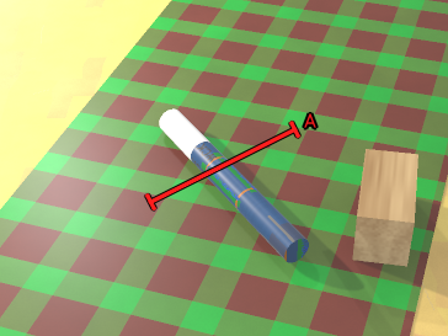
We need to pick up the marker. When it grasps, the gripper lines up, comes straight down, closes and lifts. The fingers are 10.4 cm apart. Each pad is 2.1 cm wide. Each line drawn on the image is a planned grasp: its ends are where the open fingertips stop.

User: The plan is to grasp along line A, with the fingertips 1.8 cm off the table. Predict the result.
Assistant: The fingers miss it, and close on air.
